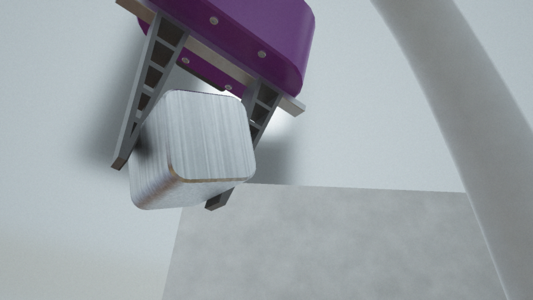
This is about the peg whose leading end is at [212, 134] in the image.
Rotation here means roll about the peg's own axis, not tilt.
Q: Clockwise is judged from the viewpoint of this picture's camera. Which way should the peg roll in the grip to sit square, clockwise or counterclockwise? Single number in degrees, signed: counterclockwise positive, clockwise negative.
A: -27

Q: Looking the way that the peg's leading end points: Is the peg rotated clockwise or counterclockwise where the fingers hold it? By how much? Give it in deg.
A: clockwise, 27 degrees

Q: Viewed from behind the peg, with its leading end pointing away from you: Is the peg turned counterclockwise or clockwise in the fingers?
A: clockwise

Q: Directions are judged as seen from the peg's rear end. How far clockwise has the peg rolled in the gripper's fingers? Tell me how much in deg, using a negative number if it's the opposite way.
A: 27
